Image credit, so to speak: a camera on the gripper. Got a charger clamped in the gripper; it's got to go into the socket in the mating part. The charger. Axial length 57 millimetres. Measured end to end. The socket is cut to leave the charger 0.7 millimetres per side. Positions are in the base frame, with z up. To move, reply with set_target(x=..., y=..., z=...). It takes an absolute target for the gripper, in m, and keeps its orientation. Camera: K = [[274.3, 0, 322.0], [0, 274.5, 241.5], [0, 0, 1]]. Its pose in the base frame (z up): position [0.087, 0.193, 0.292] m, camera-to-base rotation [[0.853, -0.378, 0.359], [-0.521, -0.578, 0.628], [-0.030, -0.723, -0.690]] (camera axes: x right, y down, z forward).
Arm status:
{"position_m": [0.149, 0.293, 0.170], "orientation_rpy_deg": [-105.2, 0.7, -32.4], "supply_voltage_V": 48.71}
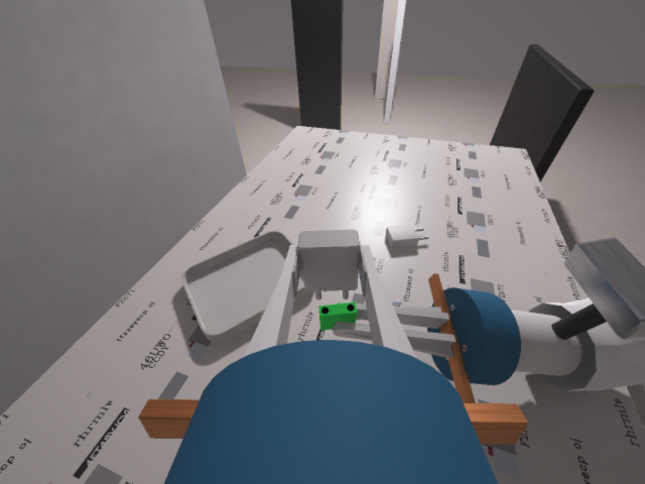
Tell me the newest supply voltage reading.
48.71 V

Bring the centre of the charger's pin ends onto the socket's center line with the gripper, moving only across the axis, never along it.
set_target(x=0.151, y=0.288, z=0.169)
